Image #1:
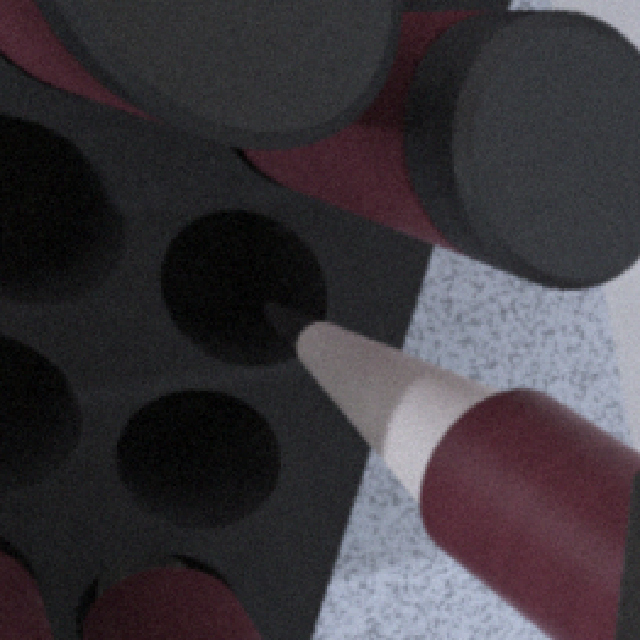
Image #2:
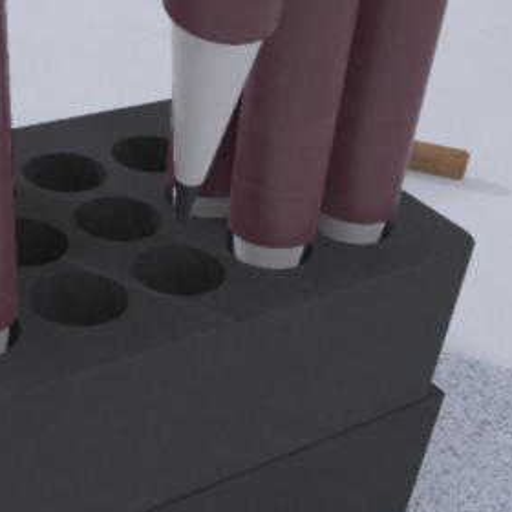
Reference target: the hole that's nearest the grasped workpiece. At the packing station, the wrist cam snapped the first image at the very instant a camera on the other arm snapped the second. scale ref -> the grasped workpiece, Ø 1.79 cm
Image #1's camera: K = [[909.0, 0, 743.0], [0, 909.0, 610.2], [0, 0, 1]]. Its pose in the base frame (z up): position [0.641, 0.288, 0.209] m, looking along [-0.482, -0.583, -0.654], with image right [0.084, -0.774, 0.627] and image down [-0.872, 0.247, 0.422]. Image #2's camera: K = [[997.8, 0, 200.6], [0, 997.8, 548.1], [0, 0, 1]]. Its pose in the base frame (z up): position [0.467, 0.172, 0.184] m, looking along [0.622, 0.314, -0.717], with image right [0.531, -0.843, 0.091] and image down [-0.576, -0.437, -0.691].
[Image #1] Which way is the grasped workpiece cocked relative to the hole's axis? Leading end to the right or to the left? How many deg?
left, 10°
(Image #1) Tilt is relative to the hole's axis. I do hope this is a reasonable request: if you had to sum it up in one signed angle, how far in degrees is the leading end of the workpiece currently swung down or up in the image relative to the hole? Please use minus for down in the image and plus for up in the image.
+12°
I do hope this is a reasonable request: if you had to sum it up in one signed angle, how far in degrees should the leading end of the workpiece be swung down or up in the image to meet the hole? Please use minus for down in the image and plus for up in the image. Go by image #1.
-12°
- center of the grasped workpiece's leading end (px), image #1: (270, 309)
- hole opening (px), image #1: (248, 291)
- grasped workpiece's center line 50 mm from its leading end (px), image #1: (555, 515)
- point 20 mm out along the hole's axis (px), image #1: (298, 327)
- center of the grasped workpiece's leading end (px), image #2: (181, 220)
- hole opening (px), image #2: (178, 269)
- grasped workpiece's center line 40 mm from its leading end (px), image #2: (218, 20)
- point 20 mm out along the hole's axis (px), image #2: (186, 170)
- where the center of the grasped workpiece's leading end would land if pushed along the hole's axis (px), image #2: (177, 269)
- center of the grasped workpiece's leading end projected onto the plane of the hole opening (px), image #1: (246, 292)
